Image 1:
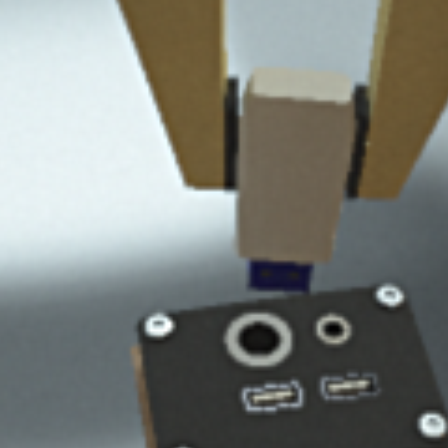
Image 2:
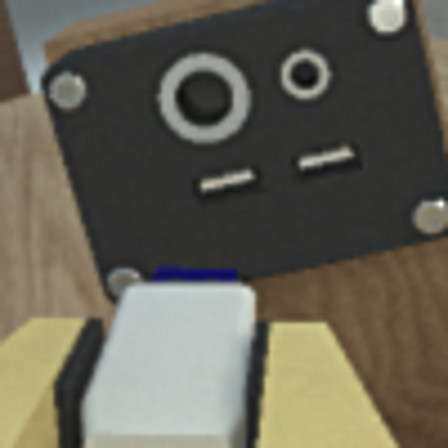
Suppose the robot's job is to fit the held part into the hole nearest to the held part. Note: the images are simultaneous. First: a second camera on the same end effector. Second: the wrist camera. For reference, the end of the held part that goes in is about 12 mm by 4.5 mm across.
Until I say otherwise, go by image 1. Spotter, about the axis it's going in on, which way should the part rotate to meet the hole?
Counterclockwise
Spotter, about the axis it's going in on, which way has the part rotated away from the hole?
Clockwise
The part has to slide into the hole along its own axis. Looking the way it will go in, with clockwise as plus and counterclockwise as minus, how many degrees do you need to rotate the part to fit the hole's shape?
-13°
